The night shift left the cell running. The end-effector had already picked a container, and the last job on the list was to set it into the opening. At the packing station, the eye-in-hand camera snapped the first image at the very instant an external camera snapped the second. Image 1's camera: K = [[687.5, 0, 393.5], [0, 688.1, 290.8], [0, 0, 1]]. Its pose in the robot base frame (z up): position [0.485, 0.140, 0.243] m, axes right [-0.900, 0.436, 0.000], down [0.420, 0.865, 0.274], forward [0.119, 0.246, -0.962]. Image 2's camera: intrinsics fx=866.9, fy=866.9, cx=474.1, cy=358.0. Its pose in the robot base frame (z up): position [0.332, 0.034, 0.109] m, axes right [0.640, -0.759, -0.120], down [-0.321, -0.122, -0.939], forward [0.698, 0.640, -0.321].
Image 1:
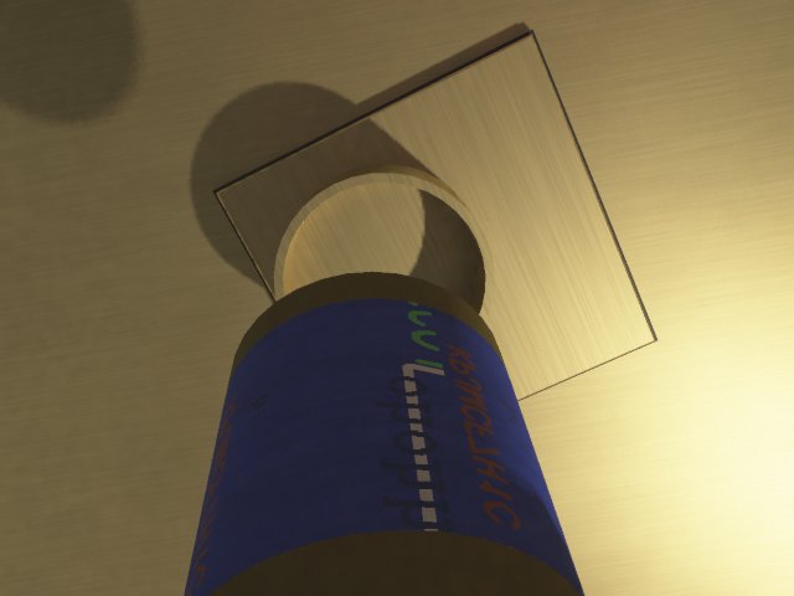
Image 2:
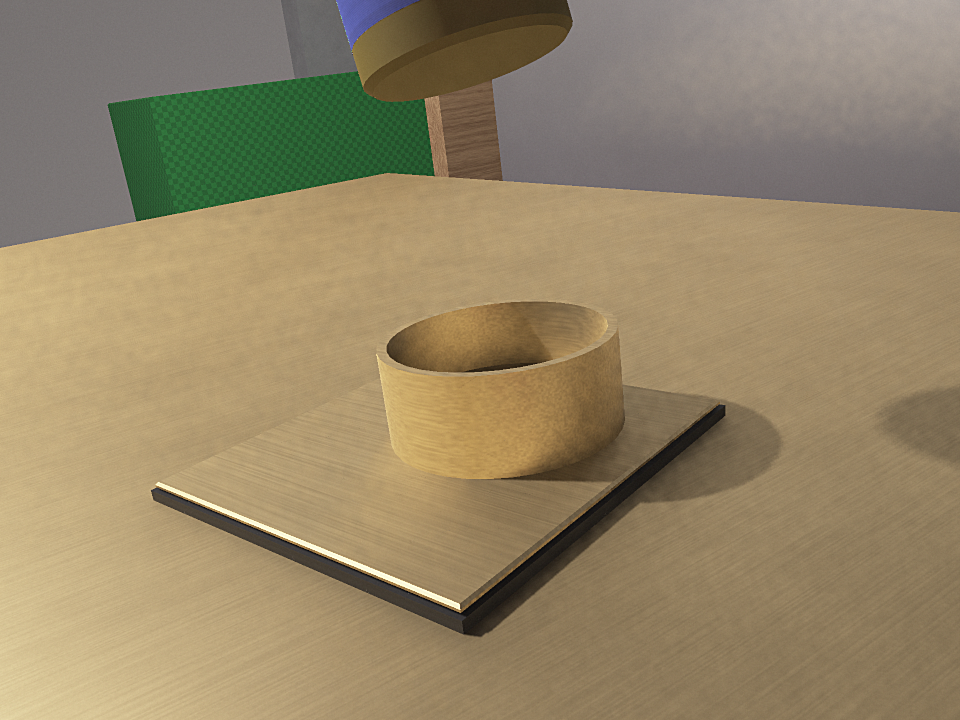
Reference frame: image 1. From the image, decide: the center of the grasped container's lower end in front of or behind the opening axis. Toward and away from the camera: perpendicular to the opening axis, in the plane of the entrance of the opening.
Behind
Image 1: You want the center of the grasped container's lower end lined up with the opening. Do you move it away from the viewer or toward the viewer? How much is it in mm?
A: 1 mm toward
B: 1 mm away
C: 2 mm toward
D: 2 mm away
C
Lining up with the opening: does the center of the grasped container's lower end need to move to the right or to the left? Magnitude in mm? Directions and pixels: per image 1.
Right, 2 mm
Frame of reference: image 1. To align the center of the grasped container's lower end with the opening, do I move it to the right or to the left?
Right
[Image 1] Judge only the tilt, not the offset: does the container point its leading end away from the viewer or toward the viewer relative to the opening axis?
Toward
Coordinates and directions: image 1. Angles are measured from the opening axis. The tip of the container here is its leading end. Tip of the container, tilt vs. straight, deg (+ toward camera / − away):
15°
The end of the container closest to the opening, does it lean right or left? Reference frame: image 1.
It leans left.
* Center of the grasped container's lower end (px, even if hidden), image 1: (368, 384)
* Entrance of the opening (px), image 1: (384, 284)
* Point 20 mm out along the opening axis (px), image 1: (383, 302)
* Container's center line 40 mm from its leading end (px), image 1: (378, 538)
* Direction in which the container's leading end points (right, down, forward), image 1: [-0.07, -0.52, 0.85]
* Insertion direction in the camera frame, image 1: [0.00, -0.27, 0.96]
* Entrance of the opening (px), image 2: (496, 333)
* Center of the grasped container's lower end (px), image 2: (469, 66)
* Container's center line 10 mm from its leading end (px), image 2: (458, 28)
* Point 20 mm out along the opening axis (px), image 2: (488, 265)
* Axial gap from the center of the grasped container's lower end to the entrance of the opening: 73 mm
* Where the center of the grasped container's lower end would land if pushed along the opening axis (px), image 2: (500, 329)
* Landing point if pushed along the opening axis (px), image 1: (376, 290)
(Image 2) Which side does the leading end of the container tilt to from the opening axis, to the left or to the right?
Right
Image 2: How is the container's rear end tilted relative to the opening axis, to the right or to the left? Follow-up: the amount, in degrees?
Left, 10°
